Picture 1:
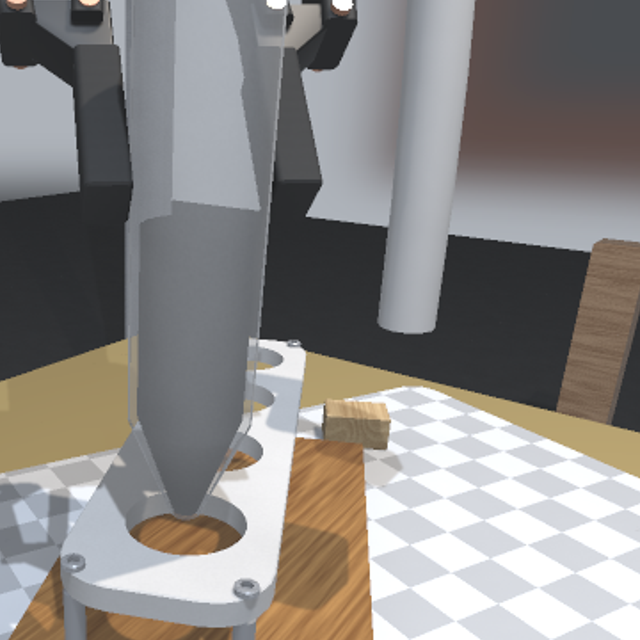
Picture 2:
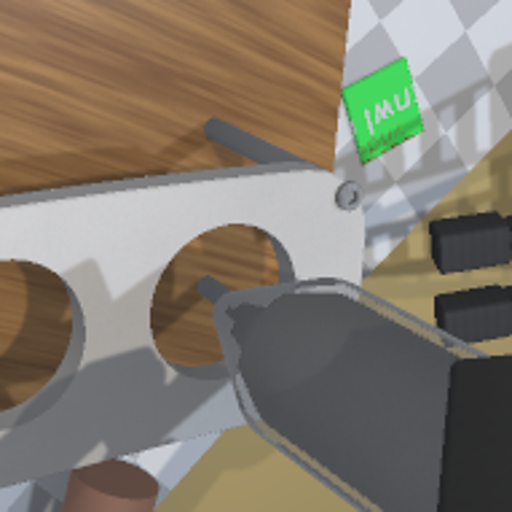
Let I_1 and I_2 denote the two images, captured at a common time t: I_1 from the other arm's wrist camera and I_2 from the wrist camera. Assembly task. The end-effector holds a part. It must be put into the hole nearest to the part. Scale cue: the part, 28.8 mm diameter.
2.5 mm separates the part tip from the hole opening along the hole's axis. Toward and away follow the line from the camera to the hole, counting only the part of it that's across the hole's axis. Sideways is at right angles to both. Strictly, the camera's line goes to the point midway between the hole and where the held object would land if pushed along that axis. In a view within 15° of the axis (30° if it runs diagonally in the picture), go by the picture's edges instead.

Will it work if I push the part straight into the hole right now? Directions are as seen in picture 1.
No. Tilt the part's back end 3° away from the camera, pivoting on its tip. Then slide it straight in.
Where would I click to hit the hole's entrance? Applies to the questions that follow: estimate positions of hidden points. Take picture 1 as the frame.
[185, 520]
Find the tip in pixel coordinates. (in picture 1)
[185, 511]
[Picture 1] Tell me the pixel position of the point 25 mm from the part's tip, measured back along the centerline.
[189, 420]
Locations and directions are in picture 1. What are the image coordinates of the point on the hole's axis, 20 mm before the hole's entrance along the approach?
[188, 447]
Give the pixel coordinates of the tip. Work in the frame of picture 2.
[230, 310]
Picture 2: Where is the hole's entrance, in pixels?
[225, 303]
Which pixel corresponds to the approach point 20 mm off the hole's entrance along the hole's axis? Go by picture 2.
[280, 345]
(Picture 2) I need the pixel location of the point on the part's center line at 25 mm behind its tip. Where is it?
[308, 360]
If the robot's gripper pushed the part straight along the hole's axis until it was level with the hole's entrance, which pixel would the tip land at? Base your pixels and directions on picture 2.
[223, 305]
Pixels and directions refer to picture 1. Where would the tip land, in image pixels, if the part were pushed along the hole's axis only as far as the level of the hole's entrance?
[184, 520]
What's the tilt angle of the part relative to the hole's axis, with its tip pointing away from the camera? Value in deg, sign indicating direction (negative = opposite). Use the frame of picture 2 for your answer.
-1
